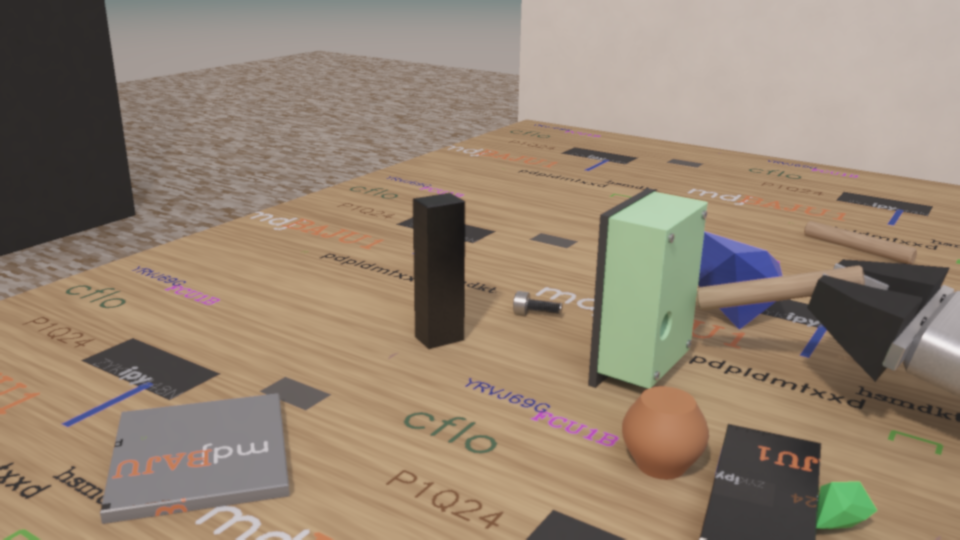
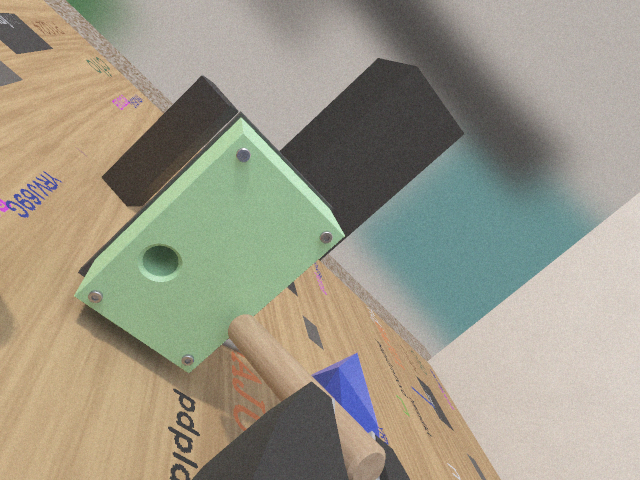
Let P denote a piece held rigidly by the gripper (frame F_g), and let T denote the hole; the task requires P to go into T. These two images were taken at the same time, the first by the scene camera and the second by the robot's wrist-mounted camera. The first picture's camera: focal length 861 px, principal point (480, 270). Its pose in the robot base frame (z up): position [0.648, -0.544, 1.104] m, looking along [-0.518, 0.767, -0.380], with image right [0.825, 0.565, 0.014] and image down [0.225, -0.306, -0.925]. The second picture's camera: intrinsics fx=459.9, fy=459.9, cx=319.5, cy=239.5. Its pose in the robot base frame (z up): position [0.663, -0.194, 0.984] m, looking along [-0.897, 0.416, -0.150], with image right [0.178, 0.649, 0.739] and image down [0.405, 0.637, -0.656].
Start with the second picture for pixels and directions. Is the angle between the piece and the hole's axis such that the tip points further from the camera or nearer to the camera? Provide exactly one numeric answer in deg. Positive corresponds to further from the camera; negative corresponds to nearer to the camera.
9

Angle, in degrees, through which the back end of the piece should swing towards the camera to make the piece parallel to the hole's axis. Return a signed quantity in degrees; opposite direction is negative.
-9

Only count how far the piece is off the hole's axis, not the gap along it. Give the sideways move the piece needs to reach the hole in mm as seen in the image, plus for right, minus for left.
-32.8 mm

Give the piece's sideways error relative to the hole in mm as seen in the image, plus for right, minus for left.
+32.8 mm

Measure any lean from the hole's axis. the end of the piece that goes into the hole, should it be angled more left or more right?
right

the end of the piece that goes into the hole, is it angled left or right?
left

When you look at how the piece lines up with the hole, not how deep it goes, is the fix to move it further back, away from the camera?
No

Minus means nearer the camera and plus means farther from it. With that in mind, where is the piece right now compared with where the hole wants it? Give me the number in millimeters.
+25.1 mm

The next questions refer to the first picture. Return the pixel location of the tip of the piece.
(699, 299)

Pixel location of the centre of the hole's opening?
(666, 325)

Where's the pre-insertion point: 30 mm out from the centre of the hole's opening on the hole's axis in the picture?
(722, 341)

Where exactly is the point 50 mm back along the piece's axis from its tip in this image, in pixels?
(793, 286)

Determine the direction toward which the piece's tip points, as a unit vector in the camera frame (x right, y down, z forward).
[-0.87, 0.15, 0.46]

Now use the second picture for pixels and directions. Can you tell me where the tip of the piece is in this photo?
(241, 327)

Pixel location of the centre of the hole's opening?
(160, 263)

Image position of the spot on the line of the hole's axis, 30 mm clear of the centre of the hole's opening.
(147, 306)

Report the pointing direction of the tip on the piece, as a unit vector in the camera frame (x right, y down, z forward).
[-0.52, -0.28, 0.80]

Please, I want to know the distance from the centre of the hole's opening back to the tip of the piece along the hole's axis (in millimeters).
2.1 mm

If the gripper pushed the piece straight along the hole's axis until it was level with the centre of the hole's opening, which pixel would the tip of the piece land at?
(241, 324)

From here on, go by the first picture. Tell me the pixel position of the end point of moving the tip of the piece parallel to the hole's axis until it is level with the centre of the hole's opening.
(695, 298)
